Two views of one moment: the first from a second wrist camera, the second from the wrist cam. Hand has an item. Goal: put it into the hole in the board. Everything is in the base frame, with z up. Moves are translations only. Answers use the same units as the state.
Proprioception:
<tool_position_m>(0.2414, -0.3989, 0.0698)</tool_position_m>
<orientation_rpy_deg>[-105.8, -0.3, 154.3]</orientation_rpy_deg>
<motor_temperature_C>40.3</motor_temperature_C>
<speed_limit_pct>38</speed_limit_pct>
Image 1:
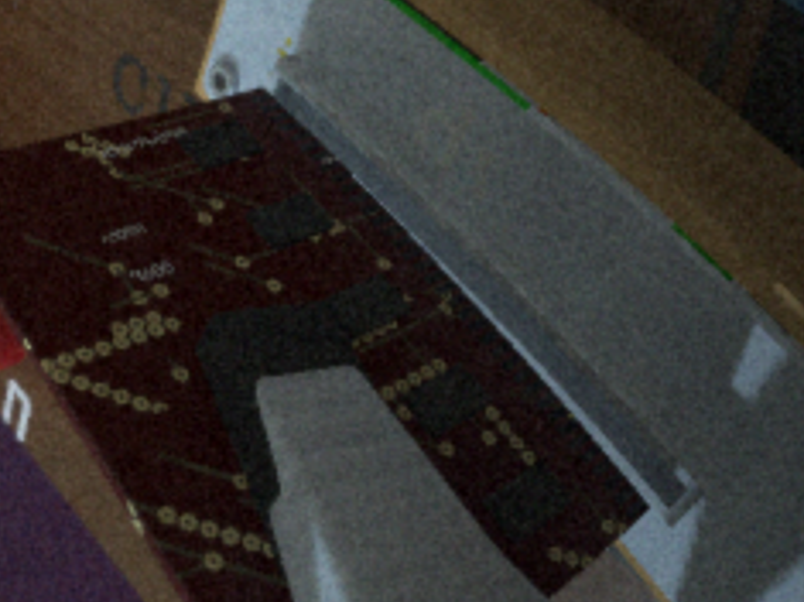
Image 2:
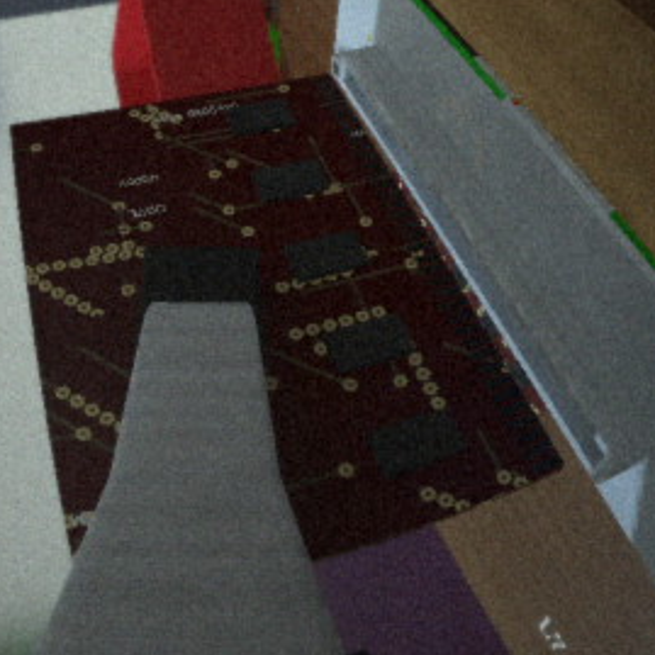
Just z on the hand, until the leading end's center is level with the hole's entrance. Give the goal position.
(0.2414, -0.3989, 0.0668)
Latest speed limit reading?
38%
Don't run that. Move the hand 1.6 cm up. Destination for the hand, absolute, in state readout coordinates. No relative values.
(0.2414, -0.3989, 0.0858)
